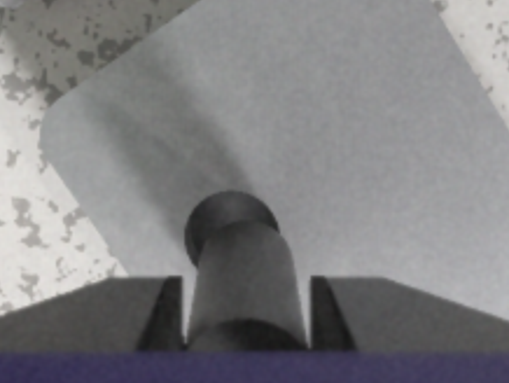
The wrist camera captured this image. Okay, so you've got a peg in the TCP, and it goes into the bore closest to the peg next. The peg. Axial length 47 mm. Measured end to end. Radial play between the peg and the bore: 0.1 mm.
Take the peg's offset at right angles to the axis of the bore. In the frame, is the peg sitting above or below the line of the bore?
Below

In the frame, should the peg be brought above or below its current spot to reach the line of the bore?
Above

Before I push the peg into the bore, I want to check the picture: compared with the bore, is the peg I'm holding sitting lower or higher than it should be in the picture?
lower

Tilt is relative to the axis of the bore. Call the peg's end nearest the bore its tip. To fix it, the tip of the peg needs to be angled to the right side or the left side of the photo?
It needs to be angled to the right side.

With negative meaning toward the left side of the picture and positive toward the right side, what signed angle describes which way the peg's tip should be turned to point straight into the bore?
+4°

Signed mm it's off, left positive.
-2.1 mm

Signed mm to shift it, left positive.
2.1 mm
